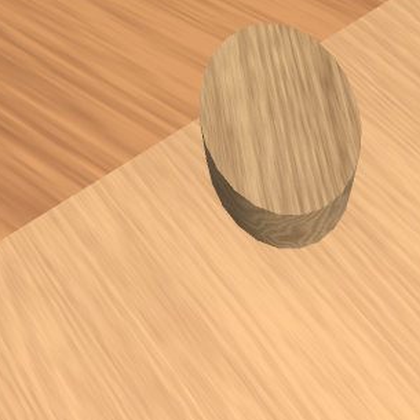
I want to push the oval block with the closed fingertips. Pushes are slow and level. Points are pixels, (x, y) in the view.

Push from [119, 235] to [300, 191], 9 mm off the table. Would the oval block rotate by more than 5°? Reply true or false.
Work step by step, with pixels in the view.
In the view, it goes mostly right.
The center of mass is at [278, 130]. Projected to the push's height, it's at [278, 138].
The push's line passes below the center of mass.
Pushing right, below the center of mass, turns it counterclockwise.
Answer: true
